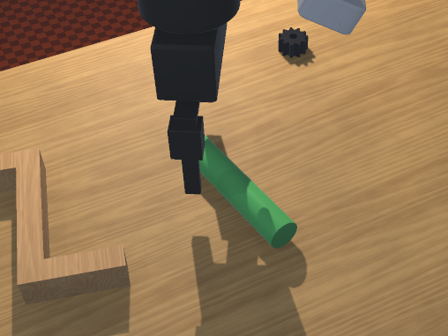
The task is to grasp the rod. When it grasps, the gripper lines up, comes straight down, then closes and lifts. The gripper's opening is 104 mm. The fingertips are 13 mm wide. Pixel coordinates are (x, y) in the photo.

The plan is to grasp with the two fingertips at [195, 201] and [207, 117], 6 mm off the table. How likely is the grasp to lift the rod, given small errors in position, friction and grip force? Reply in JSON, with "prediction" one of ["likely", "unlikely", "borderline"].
{"prediction": "borderline"}
